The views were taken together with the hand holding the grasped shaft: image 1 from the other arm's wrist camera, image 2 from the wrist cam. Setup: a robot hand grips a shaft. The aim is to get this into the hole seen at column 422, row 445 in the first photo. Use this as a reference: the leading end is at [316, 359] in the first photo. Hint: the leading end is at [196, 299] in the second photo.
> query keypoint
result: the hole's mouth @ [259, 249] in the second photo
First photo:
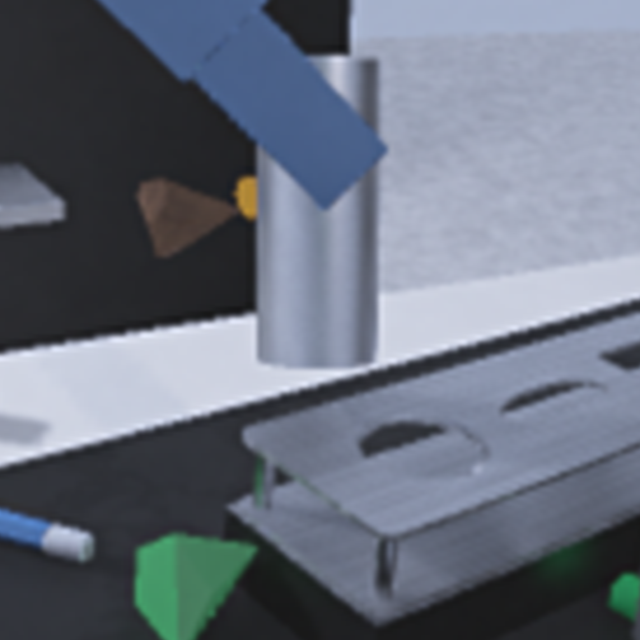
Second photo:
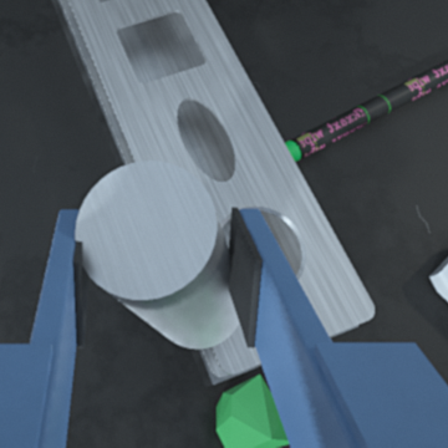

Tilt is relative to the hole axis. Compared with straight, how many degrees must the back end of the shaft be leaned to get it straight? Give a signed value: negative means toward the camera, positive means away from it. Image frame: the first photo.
-15.0°
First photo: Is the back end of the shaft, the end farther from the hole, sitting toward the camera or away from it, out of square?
Away from it
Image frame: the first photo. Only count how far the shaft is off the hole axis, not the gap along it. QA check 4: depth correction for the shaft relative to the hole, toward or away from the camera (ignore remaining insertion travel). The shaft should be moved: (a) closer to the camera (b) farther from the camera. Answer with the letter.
a
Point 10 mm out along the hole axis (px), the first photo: [426, 409]
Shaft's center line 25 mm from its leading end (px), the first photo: [317, 261]
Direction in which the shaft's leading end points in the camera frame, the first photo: [0.00, 0.99, 0.13]
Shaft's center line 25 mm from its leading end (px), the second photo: [183, 282]
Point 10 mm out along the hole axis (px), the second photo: [266, 242]
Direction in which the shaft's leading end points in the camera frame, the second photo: [0.28, 0.44, 0.85]
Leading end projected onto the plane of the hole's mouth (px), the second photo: [191, 306]
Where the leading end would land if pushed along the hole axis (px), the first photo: [313, 405]
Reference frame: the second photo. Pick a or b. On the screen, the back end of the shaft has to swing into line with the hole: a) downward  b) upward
a
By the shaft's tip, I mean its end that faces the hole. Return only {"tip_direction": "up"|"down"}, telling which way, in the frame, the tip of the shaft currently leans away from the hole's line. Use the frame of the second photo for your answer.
{"tip_direction": "down"}
